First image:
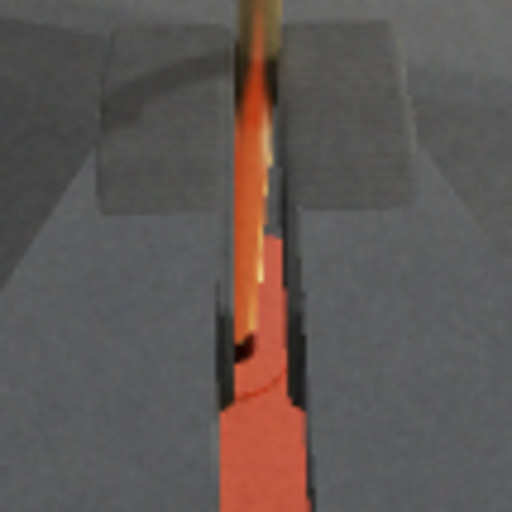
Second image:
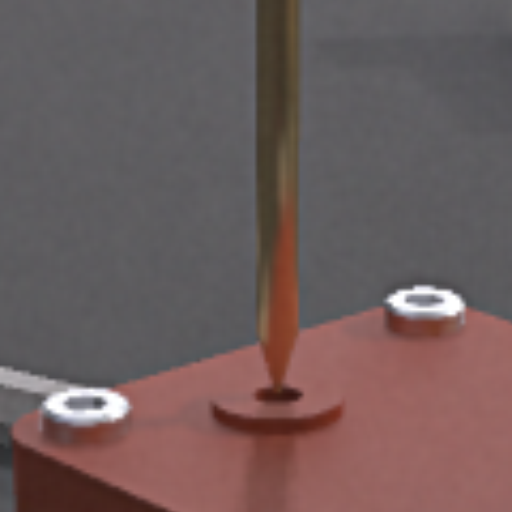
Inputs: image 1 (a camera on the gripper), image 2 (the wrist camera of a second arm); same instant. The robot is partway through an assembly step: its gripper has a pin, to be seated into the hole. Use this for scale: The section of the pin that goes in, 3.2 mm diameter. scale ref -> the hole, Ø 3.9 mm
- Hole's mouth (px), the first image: x=236, y=344
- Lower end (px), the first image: x=237, y=343
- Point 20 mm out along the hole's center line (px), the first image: x=232, y=250
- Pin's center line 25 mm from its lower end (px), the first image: x=245, y=217
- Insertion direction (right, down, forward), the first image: [0.02, 0.60, 0.80]
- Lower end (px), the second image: x=277, y=392
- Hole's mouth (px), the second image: x=277, y=394
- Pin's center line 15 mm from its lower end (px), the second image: x=278, y=203
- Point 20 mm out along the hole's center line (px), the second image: x=275, y=144
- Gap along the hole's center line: 0.2 mm
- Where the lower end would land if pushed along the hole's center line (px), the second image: x=277, y=394
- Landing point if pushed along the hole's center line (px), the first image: x=237, y=343
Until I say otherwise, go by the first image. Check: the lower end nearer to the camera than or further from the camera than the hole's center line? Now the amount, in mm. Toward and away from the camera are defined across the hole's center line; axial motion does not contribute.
0.1 mm further
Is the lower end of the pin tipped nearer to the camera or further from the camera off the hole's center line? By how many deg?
1° nearer
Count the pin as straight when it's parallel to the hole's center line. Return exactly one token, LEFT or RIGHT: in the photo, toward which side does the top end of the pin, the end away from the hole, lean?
RIGHT
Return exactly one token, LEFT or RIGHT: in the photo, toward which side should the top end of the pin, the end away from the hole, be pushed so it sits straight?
LEFT
